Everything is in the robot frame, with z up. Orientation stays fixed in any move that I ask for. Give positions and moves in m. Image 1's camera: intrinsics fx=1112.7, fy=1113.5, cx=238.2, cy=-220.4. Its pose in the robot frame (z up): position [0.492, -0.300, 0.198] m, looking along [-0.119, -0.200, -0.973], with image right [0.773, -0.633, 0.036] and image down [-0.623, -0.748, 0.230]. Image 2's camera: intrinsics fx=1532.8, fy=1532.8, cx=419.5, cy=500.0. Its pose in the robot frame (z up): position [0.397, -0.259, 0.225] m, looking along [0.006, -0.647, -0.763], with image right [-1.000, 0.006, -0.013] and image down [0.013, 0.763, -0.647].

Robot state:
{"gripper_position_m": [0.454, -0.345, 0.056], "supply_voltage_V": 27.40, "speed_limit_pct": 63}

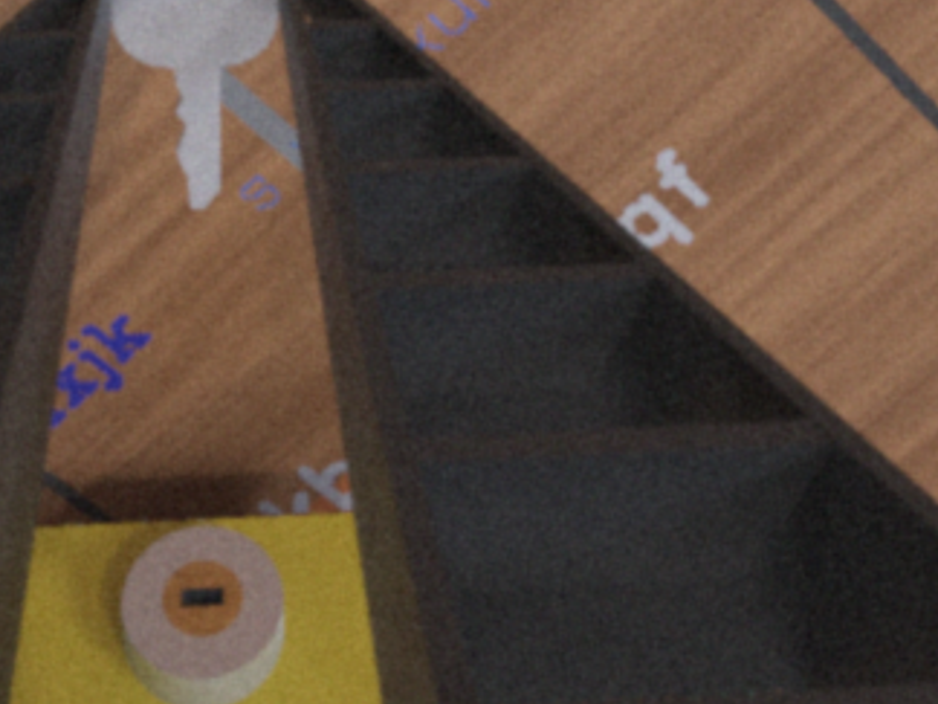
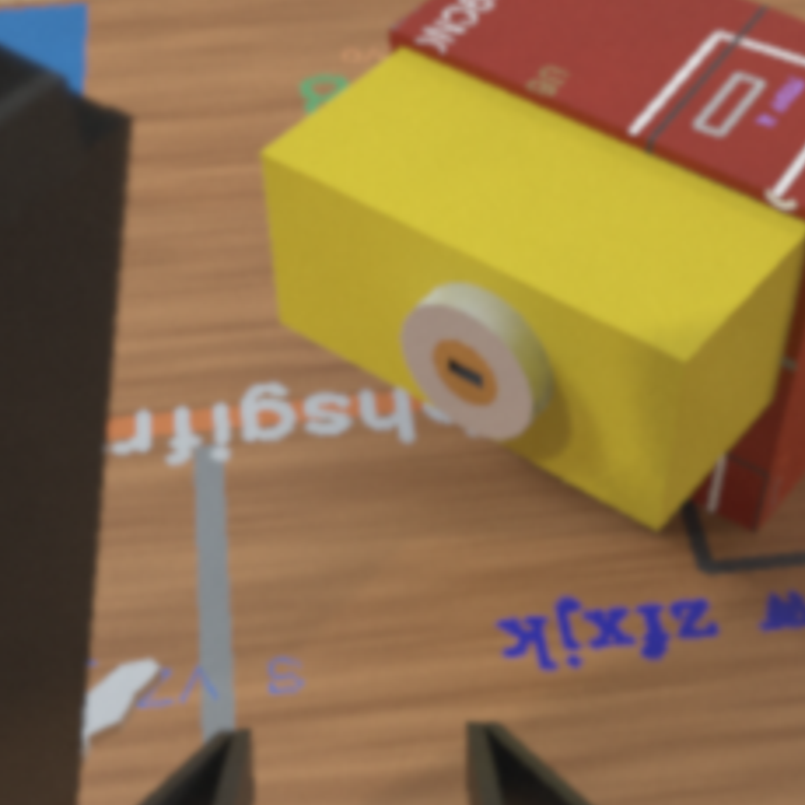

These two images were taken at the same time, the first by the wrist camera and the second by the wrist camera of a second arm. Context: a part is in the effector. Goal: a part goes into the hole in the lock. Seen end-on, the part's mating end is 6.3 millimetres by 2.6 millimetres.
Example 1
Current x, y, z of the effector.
[0.454, -0.345, 0.056]
